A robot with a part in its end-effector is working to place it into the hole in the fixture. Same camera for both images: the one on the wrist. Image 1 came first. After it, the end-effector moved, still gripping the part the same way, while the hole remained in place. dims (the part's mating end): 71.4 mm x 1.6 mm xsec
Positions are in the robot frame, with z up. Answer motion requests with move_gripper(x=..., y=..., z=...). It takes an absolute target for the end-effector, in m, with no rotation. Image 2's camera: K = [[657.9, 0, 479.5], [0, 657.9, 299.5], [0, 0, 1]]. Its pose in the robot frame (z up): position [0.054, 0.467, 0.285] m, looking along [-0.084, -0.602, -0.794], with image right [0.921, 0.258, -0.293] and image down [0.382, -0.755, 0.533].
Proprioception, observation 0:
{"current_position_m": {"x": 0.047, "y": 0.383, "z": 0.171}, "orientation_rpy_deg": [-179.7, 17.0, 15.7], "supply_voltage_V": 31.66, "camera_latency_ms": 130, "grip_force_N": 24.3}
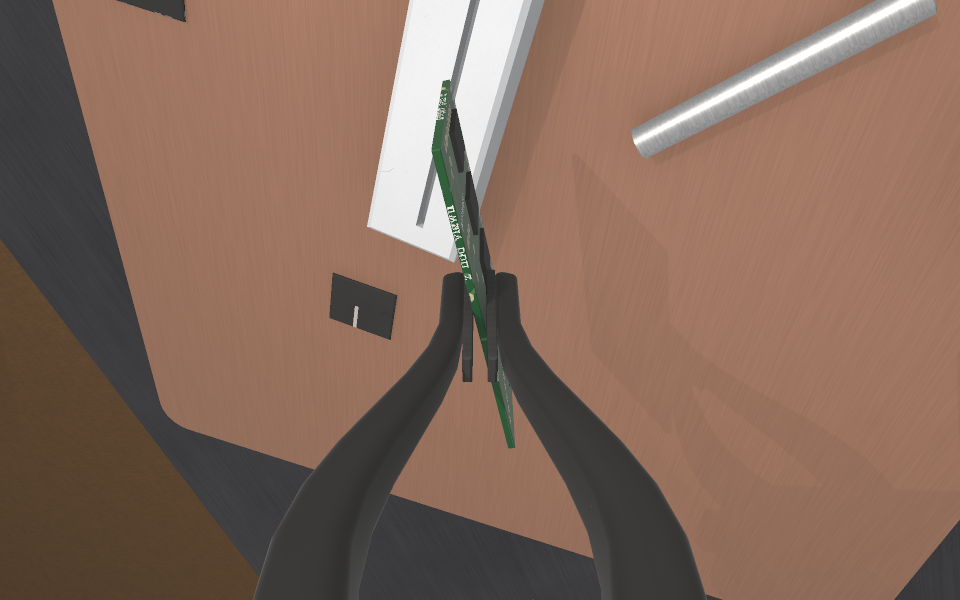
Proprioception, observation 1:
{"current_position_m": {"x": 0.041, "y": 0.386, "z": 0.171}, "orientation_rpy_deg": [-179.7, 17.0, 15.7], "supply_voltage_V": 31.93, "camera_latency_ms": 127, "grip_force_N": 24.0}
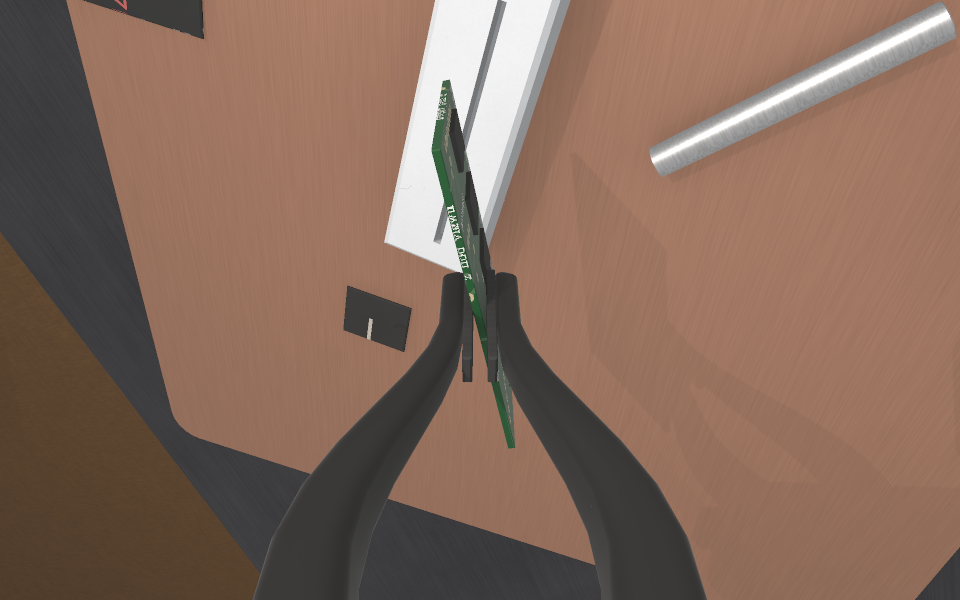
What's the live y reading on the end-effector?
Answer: 0.386 m
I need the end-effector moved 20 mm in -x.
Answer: move_gripper(x=0.021, y=0.386, z=0.171)
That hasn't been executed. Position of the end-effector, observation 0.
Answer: {"x": 0.047, "y": 0.383, "z": 0.171}
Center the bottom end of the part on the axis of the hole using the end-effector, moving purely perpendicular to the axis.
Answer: move_gripper(x=0.026, y=0.393, z=0.171)
